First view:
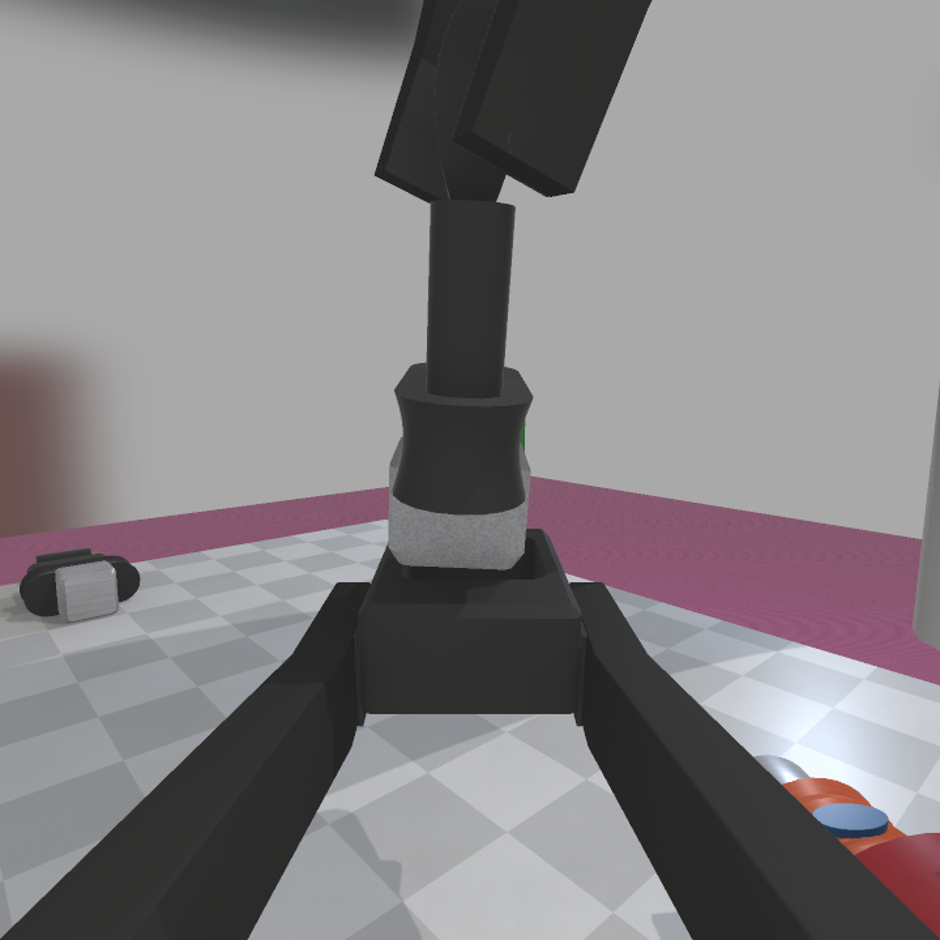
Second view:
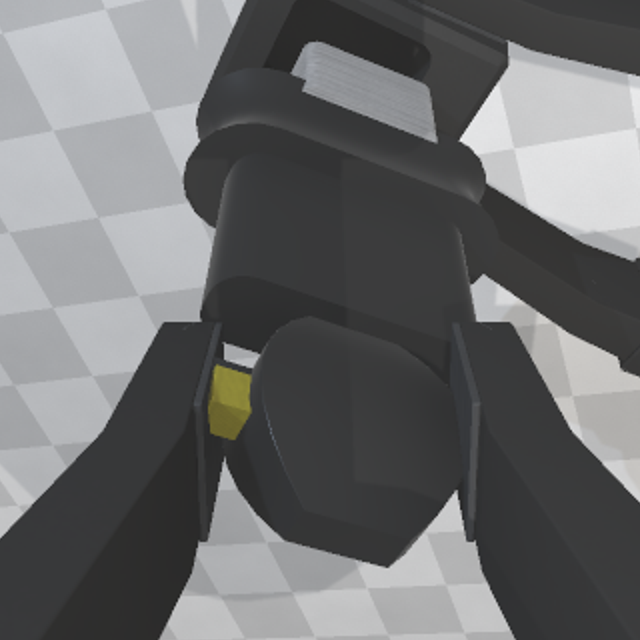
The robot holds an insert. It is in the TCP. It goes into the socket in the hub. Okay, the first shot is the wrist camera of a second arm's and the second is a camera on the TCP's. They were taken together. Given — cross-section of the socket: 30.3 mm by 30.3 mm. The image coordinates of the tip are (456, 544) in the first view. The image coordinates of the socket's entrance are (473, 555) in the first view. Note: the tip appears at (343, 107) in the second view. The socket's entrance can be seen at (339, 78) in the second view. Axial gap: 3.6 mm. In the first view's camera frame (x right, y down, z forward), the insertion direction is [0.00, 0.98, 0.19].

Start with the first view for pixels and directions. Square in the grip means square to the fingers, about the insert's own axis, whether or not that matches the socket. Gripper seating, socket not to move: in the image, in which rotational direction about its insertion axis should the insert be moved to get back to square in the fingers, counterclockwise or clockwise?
Counterclockwise
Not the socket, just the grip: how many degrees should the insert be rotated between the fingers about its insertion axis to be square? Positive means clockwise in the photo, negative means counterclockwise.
-24.4°
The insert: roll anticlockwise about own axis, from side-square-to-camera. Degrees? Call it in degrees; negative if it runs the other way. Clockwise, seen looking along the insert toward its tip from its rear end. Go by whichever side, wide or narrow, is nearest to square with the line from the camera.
+0.2
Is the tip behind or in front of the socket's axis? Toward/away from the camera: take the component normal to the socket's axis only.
in front
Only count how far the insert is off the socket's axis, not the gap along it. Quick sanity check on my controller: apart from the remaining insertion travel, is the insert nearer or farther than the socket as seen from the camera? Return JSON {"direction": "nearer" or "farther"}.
{"direction": "nearer"}
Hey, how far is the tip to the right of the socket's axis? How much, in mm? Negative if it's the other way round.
-4
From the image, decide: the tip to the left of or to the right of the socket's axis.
left
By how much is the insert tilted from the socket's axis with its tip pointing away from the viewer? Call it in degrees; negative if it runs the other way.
+5.6
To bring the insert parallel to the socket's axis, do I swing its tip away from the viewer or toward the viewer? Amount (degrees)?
5.6 deg toward
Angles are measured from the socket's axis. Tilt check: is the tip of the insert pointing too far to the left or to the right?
left
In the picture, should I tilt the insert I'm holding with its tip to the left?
No
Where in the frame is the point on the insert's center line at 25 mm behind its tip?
(461, 432)
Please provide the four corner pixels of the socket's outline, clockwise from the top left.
(411, 536), (533, 536), (548, 579), (398, 579)
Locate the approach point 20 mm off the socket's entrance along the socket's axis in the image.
(473, 468)
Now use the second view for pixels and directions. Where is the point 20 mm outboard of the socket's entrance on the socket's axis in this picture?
(327, 131)
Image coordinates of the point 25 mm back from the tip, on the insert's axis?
(344, 178)
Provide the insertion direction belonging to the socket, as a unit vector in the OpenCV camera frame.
[0.11, -0.57, 0.81]
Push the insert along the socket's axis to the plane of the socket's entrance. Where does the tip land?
(345, 98)
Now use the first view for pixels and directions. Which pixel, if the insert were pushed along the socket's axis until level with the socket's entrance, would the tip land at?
(456, 560)
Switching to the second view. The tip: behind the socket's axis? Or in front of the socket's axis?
behind
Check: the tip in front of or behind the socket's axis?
behind
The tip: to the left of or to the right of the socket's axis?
right
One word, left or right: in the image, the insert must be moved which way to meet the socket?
left
